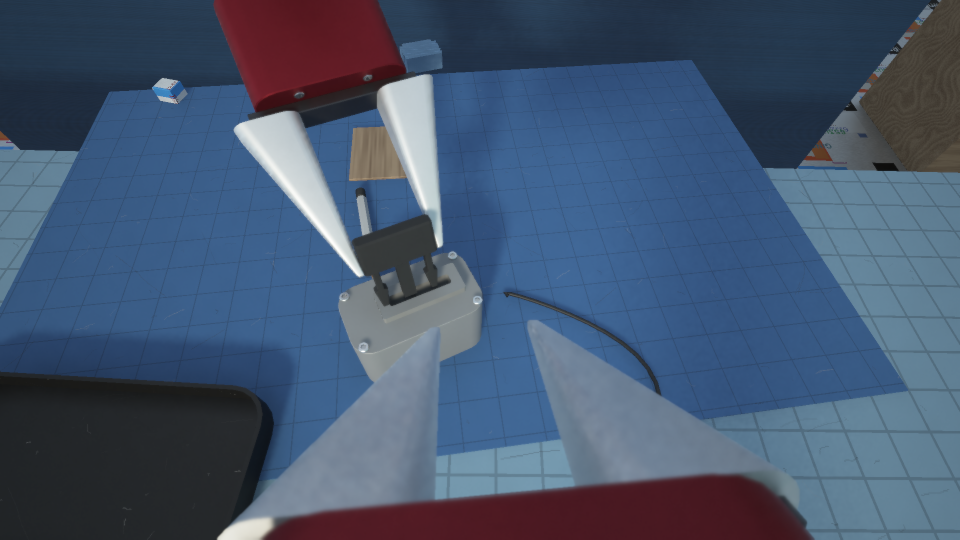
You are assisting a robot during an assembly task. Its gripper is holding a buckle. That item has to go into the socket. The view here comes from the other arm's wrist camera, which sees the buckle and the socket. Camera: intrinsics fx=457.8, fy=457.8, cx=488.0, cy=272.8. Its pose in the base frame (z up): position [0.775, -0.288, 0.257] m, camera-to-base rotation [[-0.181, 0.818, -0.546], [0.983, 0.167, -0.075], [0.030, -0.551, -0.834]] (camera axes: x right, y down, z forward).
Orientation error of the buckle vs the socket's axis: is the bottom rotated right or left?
right

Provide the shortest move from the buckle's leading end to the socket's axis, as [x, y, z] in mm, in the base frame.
[-3.9, 4.5, 0.0]

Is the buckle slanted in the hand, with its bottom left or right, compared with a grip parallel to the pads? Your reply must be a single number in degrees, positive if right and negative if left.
0

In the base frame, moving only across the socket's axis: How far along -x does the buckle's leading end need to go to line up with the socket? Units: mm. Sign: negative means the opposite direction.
+4

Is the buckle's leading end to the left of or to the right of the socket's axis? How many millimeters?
left, 6 mm

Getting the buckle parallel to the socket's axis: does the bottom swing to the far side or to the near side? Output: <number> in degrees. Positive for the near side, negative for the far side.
-12

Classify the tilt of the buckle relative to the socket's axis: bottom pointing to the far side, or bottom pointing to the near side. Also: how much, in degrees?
near side, 12°

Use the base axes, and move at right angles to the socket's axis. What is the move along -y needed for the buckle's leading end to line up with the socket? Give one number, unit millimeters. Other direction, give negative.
-5

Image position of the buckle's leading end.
[409, 292]

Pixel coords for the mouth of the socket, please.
[419, 289]

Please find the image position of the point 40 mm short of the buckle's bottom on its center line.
[394, 239]

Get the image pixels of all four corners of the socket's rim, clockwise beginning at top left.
[386, 297], [447, 273], [451, 282], [390, 306]

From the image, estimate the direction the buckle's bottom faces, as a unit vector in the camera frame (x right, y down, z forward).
[0.07, 0.69, 0.72]

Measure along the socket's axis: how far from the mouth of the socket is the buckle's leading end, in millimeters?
2 mm

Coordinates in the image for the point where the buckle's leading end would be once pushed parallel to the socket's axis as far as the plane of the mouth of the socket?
[410, 294]
